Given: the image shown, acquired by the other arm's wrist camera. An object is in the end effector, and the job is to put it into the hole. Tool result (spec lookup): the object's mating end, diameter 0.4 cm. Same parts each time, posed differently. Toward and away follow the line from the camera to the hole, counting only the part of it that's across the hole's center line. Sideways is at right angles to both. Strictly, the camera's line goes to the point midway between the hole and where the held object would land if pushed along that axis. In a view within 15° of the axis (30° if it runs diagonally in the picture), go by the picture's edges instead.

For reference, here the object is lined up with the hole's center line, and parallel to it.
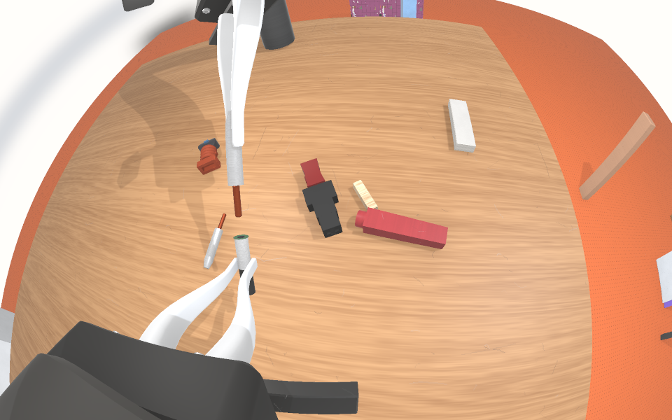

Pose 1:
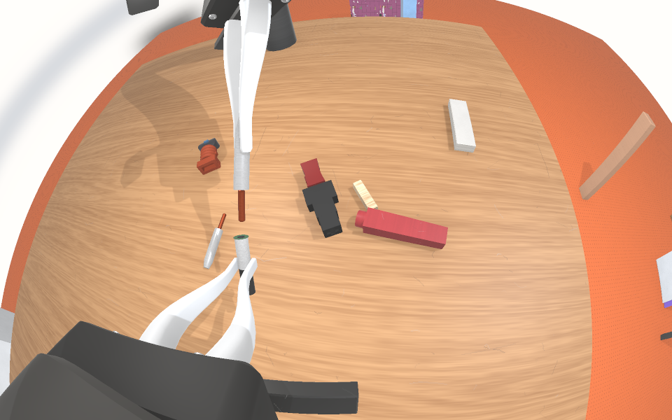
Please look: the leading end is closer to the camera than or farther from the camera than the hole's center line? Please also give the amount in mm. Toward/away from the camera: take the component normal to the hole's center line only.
Farther, 0.5 mm
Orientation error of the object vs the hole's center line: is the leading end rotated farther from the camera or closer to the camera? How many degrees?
Closer, 3°
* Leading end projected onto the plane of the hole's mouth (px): (243, 236)

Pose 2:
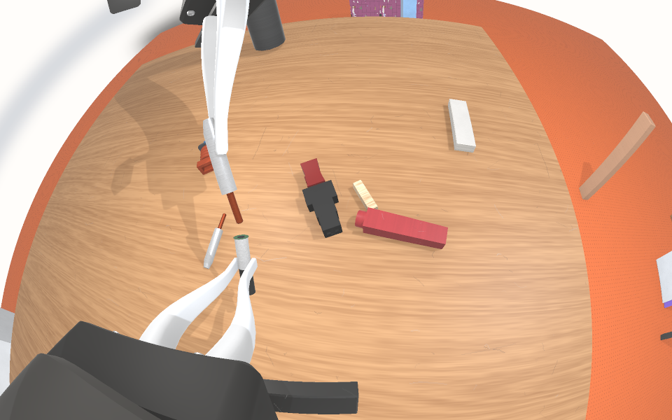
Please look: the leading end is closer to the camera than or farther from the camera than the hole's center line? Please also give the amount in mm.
Closer, 4.3 mm
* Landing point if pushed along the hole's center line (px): (242, 239)

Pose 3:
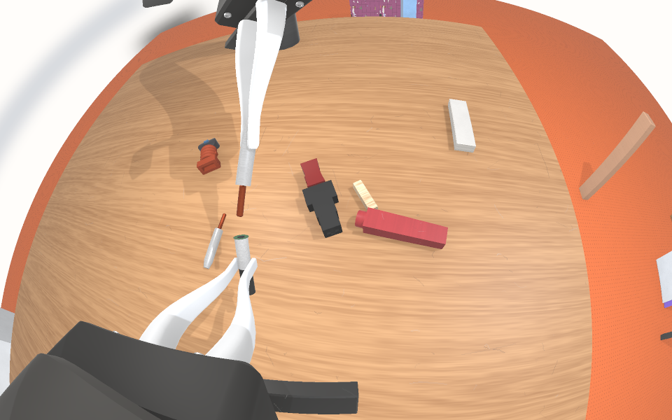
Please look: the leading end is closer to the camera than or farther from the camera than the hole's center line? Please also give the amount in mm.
Farther, 2.8 mm
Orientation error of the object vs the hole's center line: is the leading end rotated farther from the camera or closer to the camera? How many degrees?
Closer, 3°
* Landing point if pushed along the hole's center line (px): (241, 235)
